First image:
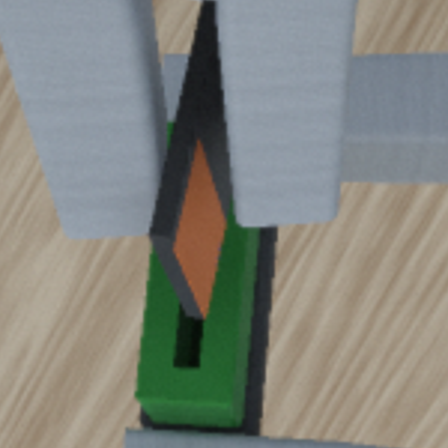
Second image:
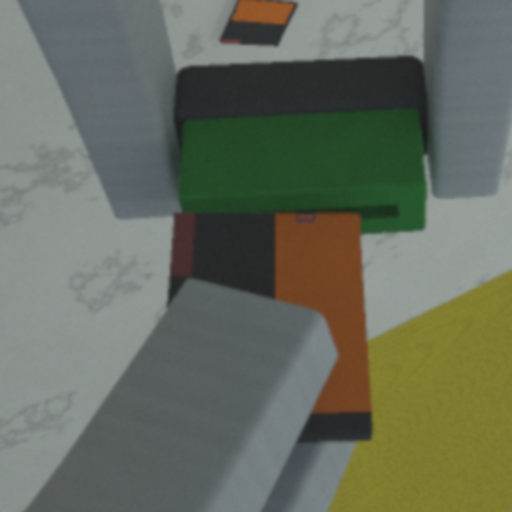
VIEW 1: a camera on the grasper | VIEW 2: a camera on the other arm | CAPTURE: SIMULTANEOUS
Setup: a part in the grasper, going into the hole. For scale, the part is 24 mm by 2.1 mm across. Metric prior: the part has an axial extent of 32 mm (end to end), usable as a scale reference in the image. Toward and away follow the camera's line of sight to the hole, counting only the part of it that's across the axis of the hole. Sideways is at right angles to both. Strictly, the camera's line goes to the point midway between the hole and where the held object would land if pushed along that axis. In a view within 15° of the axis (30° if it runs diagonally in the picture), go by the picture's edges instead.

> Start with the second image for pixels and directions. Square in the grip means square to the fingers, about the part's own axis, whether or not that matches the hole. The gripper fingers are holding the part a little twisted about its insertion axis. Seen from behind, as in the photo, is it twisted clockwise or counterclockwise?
Clockwise

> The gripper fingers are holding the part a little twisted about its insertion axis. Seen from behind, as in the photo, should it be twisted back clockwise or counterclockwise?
Counterclockwise

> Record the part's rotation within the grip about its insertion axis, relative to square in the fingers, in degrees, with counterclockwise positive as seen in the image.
-15°

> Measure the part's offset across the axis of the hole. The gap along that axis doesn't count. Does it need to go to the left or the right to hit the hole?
right

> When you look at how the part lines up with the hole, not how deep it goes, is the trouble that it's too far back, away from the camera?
No

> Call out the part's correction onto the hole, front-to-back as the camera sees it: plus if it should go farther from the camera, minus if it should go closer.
+1.7 mm

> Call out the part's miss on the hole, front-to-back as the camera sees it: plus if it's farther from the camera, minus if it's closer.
-1.7 mm

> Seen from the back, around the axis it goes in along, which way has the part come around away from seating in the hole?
Clockwise

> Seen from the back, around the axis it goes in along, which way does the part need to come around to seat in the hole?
Counterclockwise

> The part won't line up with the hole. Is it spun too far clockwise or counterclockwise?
It's spun 6° too far clockwise.
